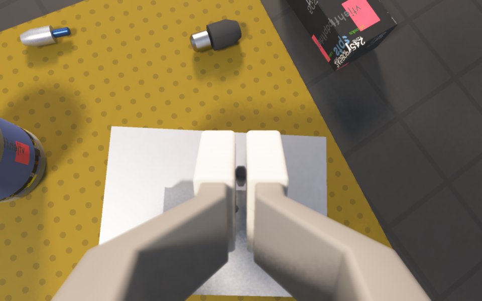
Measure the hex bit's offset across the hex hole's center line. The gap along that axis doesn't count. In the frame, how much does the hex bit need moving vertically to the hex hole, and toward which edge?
9.3 mm, toward the bottom edge
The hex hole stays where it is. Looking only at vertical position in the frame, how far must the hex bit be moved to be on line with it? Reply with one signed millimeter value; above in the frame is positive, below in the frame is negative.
-9.3 mm
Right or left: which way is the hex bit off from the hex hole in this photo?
It's off to the right.
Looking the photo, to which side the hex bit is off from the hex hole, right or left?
Right
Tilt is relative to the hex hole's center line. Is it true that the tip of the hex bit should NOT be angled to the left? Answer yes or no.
no
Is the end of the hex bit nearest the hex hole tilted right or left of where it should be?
right
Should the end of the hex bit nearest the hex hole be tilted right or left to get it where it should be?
left
